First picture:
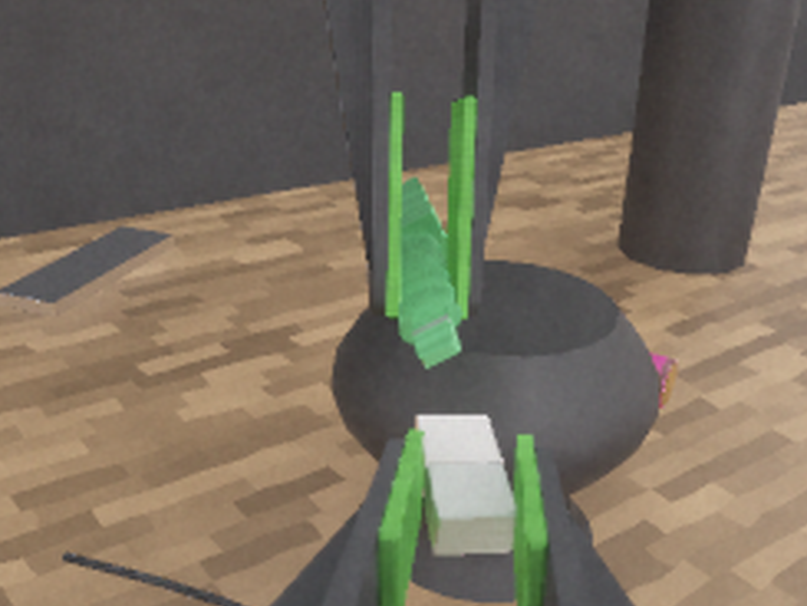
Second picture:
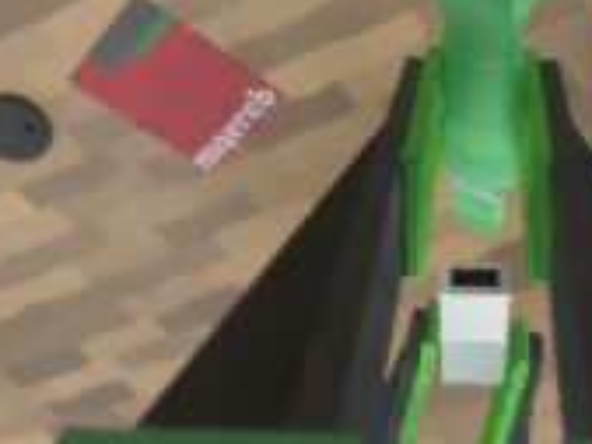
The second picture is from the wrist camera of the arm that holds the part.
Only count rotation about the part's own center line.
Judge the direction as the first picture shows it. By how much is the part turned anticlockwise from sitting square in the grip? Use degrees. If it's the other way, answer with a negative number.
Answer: 31

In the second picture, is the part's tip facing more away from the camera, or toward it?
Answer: Away
